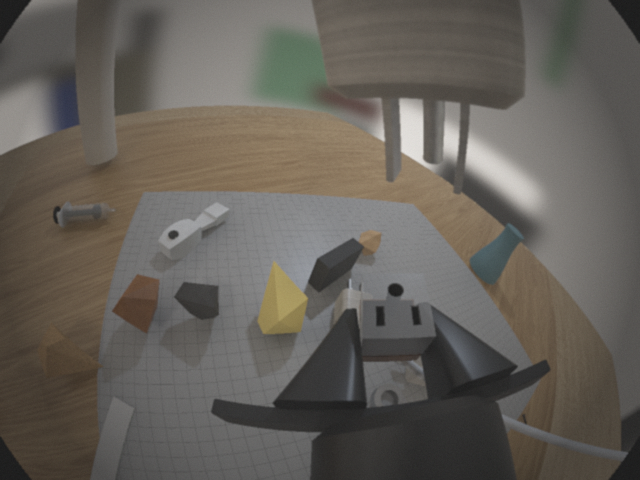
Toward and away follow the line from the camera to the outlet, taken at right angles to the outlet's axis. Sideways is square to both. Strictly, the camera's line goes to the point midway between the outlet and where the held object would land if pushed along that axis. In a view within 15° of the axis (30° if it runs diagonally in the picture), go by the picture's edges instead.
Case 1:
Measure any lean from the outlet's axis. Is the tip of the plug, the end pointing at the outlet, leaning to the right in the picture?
Yes
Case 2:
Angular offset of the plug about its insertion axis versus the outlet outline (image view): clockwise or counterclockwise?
clockwise
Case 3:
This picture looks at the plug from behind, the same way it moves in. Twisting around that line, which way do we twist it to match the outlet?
Counterclockwise.
